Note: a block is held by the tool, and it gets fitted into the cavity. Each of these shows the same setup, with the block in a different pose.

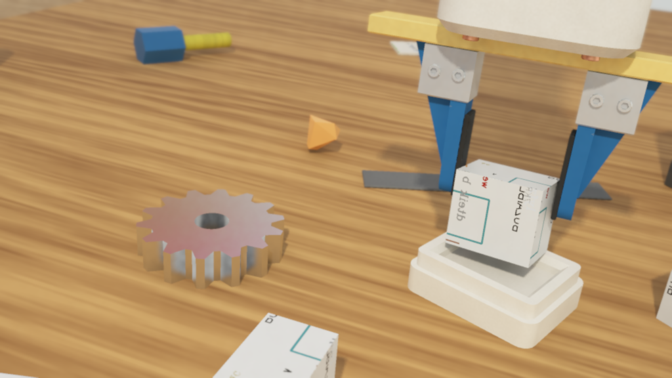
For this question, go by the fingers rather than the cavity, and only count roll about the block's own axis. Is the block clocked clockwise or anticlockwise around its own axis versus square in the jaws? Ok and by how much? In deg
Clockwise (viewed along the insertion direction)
11° clockwise
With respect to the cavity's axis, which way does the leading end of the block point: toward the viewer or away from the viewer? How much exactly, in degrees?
8° toward
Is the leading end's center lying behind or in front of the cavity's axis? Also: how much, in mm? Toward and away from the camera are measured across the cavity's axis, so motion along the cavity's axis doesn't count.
3.1 mm behind
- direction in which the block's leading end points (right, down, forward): [-0.10, 0.95, 0.30]

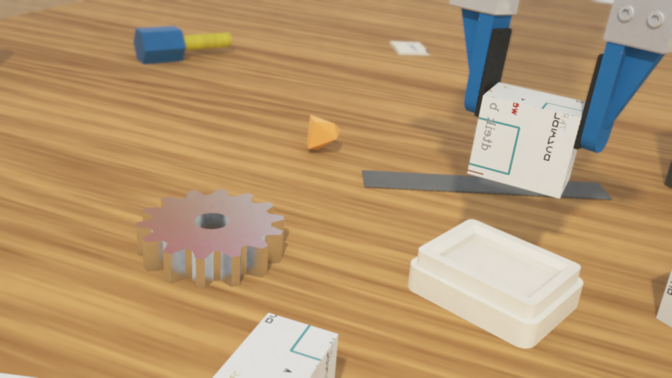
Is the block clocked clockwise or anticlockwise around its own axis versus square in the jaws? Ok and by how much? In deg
16° anticlockwise
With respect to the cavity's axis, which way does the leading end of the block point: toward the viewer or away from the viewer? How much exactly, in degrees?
2° toward
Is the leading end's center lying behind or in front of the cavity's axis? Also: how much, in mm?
2.6 mm behind
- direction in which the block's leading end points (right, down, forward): [-0.12, 0.91, 0.41]

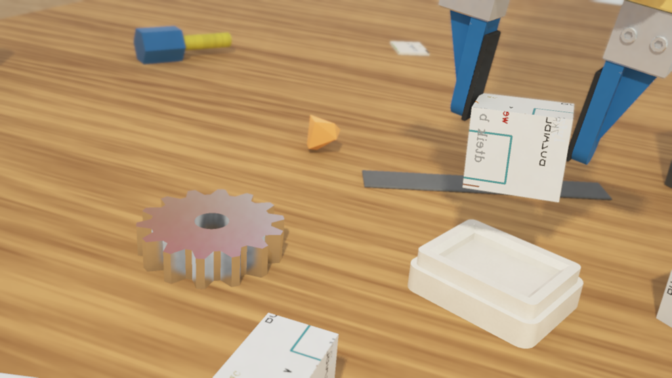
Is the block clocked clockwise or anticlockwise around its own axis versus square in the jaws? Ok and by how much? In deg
14° anticlockwise
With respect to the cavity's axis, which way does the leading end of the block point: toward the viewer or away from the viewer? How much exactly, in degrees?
3° toward
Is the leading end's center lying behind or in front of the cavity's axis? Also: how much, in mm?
0.7 mm in front
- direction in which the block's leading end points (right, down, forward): [-0.05, 0.93, 0.37]

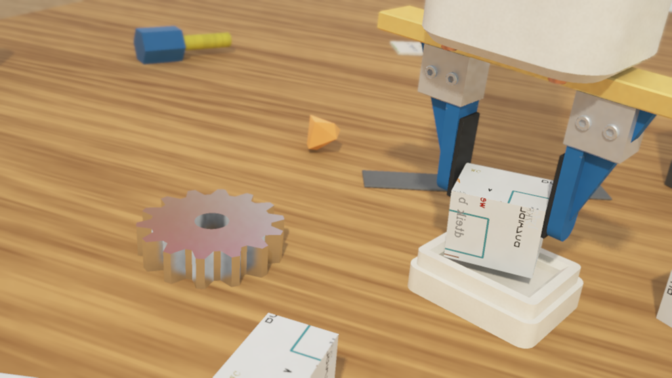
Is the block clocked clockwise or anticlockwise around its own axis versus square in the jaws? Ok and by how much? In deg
20° anticlockwise
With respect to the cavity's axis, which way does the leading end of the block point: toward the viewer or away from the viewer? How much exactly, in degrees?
7° away
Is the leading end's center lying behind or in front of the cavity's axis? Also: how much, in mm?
1.1 mm behind
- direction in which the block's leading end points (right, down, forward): [-0.02, 0.85, 0.52]

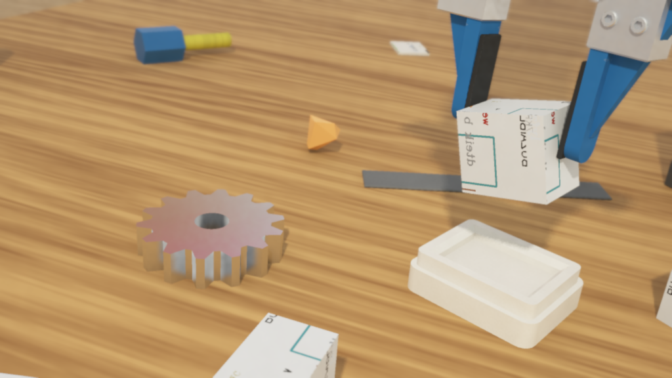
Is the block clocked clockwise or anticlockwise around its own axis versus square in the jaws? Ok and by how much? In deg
0°
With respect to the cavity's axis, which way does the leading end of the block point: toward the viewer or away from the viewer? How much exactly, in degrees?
6° toward
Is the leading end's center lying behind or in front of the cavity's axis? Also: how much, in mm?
7.5 mm in front
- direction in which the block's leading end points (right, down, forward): [0.12, 0.95, 0.28]

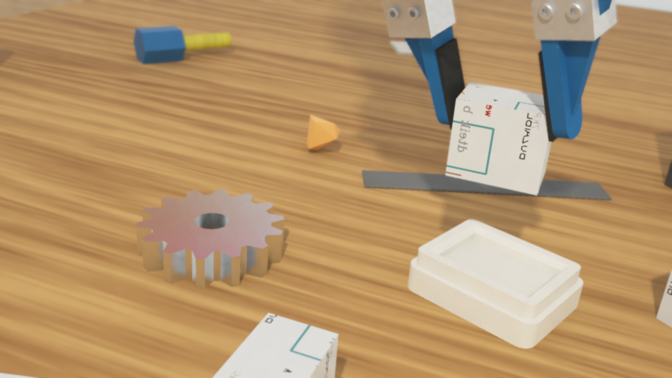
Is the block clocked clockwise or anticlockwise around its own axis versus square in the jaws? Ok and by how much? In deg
22° anticlockwise
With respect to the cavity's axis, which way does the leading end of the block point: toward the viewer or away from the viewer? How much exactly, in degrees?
1° away
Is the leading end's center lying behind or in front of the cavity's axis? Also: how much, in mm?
4.4 mm behind
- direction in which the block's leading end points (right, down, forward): [-0.07, 0.90, 0.44]

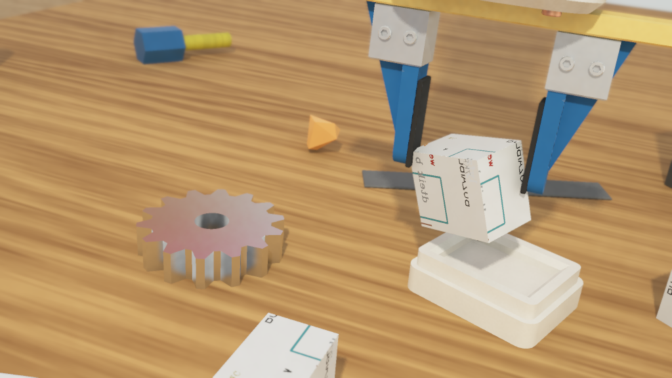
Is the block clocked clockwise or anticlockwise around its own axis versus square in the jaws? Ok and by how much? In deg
30° clockwise
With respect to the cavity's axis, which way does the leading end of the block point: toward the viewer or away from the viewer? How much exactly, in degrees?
4° toward
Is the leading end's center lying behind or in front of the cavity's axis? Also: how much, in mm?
8.5 mm in front
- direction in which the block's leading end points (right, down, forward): [0.19, 0.94, 0.30]

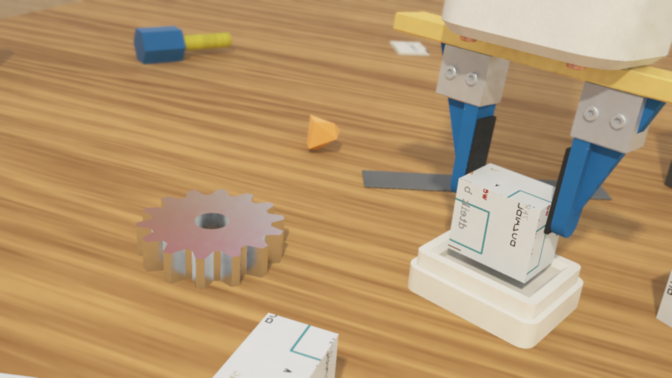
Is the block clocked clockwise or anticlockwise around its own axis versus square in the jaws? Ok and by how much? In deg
0°
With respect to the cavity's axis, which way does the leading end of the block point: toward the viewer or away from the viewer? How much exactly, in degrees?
0°
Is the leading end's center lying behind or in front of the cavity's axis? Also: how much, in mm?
0.0 mm
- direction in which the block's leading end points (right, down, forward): [-0.08, 0.90, 0.43]
